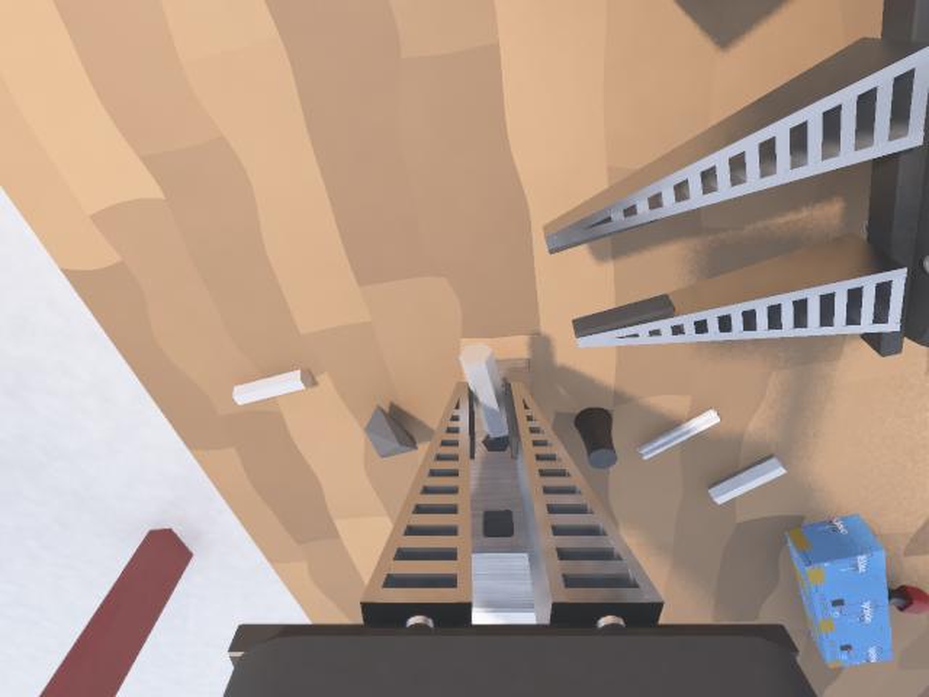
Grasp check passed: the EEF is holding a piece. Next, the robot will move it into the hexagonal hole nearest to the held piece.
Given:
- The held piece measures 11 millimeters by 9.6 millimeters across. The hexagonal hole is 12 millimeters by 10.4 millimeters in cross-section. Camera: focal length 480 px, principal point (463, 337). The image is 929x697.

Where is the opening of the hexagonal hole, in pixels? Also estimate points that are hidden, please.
(497, 441)
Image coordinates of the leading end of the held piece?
(498, 426)
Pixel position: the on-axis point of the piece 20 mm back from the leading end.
(487, 391)
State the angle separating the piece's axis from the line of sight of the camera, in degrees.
39°
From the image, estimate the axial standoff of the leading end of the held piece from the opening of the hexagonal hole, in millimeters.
7 mm
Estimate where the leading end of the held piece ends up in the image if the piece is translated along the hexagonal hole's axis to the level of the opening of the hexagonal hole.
(499, 440)
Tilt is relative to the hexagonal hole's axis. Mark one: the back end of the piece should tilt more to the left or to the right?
right
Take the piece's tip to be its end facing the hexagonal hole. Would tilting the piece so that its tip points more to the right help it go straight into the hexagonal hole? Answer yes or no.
no
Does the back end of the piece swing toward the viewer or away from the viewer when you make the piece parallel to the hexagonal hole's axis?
Away
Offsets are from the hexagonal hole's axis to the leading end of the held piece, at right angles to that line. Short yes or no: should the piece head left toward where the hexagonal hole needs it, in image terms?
Yes
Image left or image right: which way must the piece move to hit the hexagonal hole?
Image left
